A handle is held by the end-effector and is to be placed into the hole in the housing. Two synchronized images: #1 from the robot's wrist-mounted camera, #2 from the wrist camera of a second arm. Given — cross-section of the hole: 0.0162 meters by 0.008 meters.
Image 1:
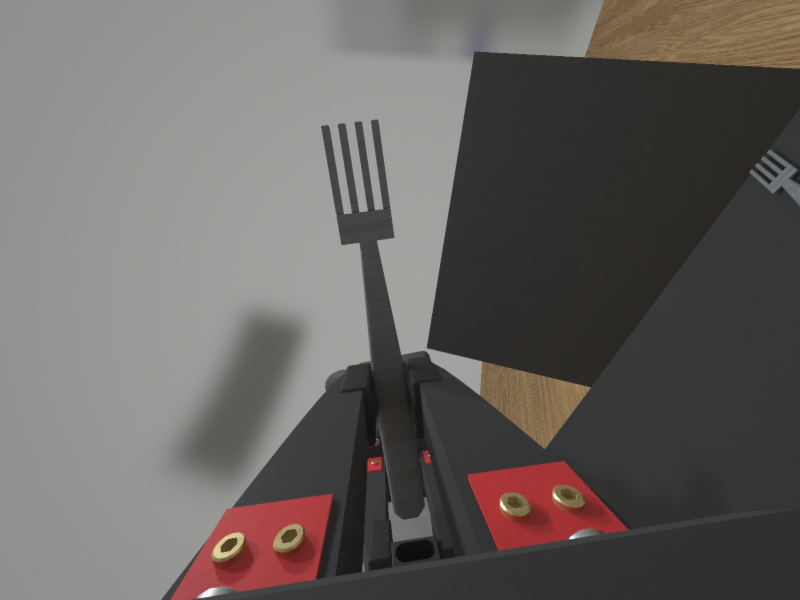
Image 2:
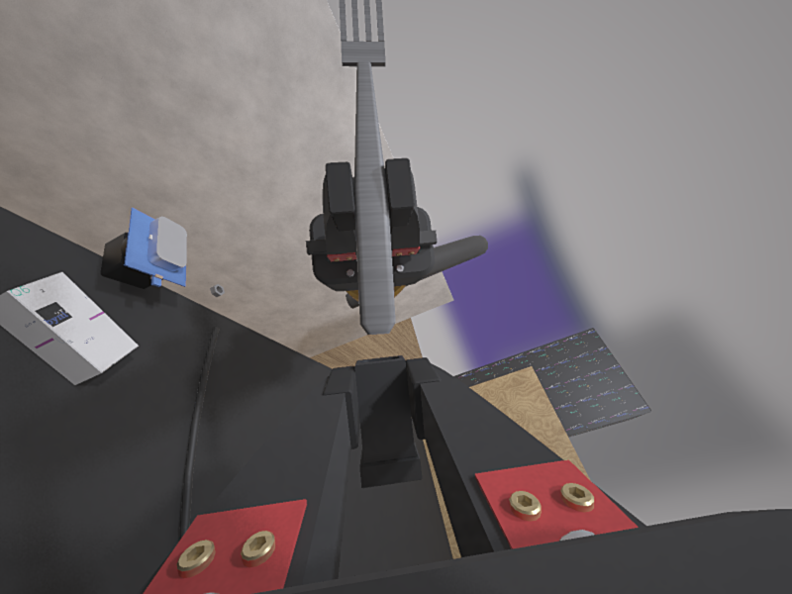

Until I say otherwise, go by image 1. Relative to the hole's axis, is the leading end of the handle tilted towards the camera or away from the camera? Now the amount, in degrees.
3.2° away

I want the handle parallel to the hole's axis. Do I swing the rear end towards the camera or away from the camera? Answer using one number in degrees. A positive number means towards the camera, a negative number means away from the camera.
-3.2

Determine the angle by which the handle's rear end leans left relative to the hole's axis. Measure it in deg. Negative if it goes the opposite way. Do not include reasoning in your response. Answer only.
2.5

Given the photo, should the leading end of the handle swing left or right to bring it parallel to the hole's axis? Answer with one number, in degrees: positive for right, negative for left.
-2.5

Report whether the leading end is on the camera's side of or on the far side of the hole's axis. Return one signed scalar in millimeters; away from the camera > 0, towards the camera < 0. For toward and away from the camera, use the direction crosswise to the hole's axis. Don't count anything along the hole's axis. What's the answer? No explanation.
6.1

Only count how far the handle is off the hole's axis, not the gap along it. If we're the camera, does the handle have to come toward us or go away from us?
toward us

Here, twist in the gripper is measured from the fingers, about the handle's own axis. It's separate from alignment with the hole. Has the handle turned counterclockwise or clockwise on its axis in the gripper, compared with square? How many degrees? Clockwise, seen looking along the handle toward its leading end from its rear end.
0.1° counterclockwise
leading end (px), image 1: (410, 515)
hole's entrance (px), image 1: (415, 550)
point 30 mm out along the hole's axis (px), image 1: (408, 483)
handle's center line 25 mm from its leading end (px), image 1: (402, 463)
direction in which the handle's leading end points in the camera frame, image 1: [0.14, 0.97, 0.19]
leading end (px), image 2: (378, 334)
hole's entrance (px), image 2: (379, 359)
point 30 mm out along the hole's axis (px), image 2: (372, 284)
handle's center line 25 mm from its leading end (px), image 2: (375, 269)
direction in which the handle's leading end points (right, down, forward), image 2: [0.06, 0.99, -0.12]
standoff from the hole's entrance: 10.3 mm
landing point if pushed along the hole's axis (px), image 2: (381, 361)
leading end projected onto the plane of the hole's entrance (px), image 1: (412, 536)
